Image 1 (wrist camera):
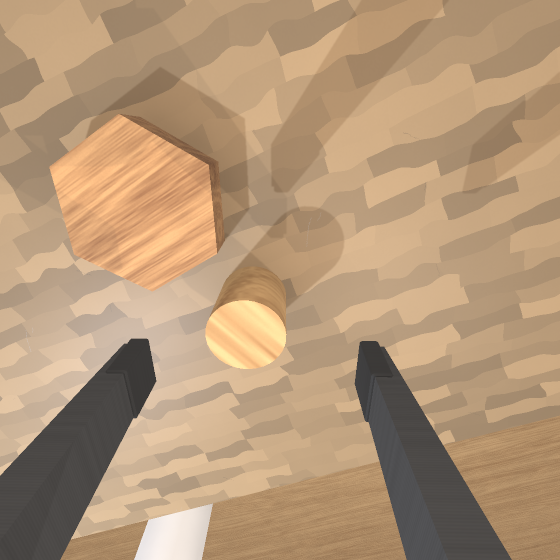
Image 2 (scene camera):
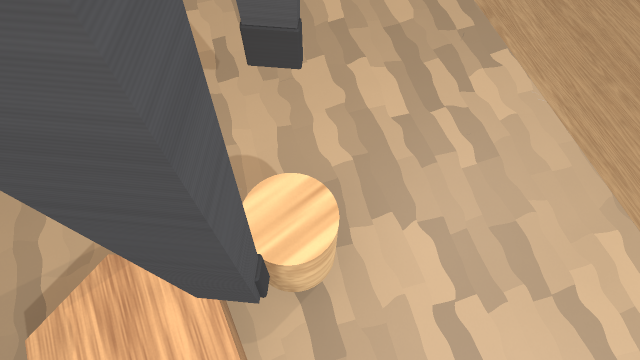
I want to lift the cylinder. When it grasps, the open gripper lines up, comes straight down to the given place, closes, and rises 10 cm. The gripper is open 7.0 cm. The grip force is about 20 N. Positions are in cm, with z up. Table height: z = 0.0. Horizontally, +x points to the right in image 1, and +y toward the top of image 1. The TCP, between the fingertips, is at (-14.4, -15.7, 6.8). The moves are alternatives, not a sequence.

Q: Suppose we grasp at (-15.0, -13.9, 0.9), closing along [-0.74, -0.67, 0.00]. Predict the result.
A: A finger catches its edge, and pushes it aside.

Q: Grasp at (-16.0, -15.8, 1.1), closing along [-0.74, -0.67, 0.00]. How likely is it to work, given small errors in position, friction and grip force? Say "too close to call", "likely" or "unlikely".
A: likely

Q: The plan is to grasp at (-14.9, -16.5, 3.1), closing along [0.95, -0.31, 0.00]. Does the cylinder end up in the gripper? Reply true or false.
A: true

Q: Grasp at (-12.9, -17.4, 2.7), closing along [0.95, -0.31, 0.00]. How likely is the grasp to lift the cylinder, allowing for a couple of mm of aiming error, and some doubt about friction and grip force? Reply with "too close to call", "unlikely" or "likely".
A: unlikely

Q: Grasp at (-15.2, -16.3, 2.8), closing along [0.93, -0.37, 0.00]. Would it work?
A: Yes.

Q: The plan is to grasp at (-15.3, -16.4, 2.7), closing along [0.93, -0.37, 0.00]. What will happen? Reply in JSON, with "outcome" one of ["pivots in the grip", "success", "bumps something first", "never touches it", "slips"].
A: {"outcome": "success"}

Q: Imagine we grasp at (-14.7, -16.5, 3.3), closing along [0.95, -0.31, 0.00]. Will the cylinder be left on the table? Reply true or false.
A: false

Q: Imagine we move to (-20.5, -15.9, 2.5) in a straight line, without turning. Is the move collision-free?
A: No

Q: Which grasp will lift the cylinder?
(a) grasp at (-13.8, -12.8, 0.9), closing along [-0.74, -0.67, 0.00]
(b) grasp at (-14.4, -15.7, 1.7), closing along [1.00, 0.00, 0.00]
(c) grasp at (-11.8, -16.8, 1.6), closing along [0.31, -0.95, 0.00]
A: (b)
